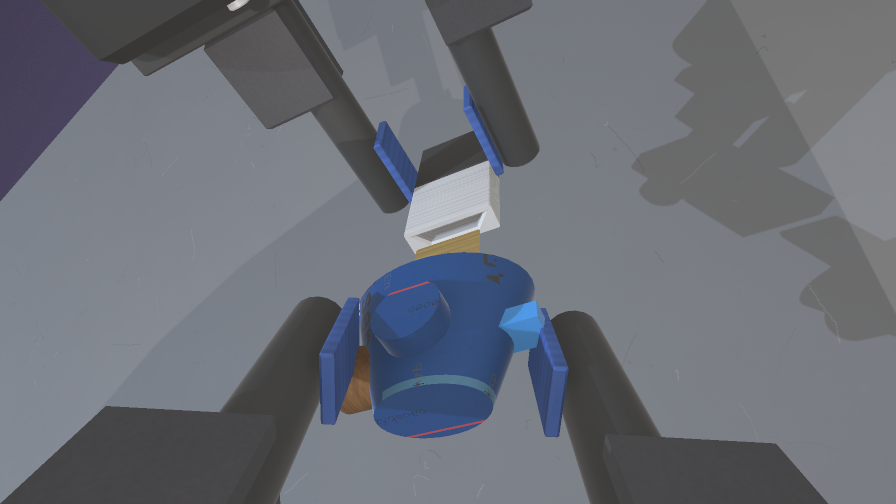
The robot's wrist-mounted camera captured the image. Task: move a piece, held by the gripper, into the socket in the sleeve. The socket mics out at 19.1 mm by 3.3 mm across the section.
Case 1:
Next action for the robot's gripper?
It's lined up and straight, so guide it straight in.
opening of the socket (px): [451, 231]
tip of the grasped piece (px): [449, 243]
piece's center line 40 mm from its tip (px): [436, 369]
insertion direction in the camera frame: [0.07, -0.62, 0.78]
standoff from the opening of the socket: 5 mm
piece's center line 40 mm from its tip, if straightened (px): [436, 369]
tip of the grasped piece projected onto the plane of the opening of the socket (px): [451, 230]
